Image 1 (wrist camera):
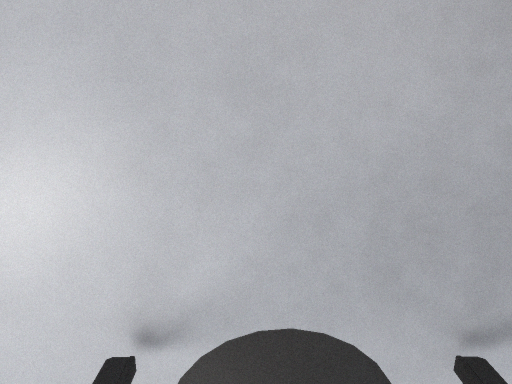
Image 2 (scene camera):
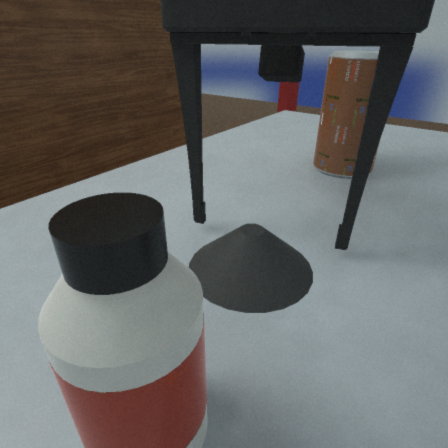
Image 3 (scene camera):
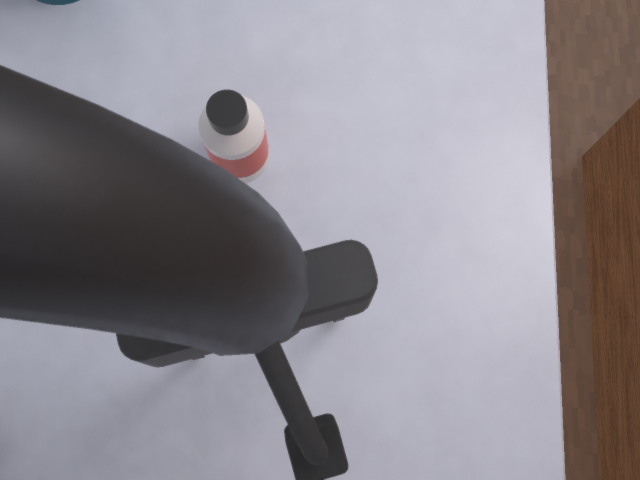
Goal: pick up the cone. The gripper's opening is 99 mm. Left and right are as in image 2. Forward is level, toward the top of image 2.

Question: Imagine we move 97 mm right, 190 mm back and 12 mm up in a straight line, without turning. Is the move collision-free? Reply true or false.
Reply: false
